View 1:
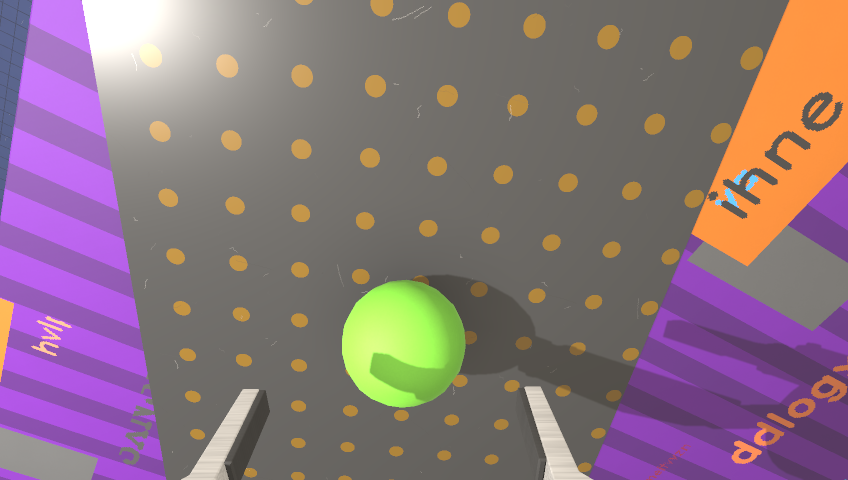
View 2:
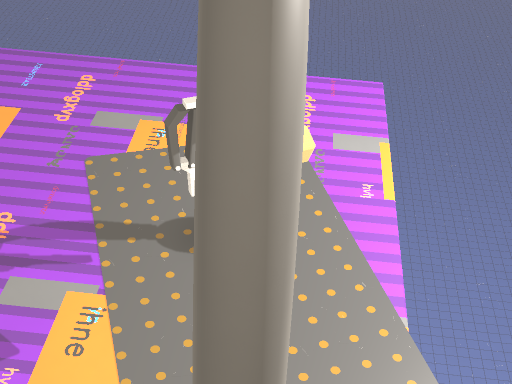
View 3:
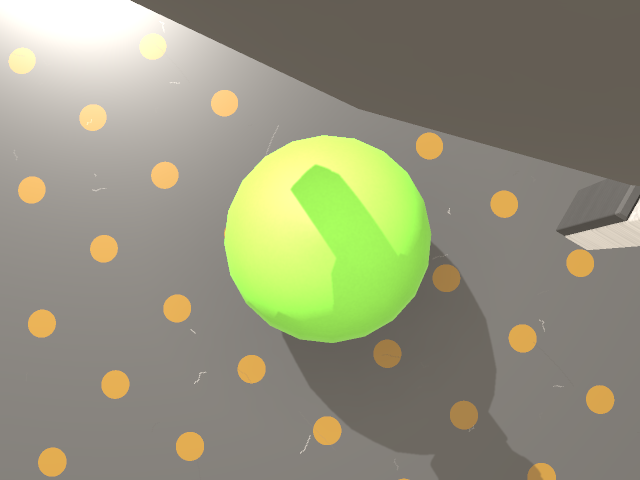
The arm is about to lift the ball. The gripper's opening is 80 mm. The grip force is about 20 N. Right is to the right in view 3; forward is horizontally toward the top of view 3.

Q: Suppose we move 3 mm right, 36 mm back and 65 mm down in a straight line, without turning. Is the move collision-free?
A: No.
